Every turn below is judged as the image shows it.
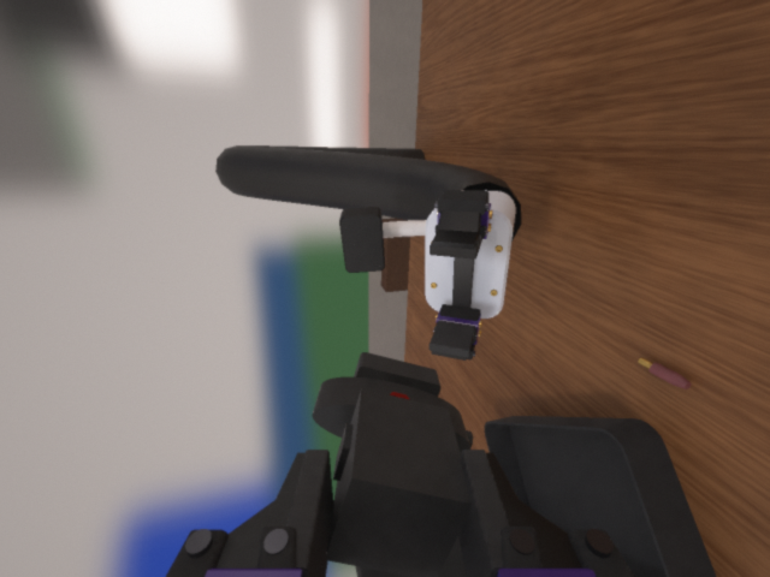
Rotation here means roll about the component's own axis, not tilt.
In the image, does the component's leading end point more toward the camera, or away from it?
away
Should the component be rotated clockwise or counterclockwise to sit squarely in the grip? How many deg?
counterclockwise, 16°
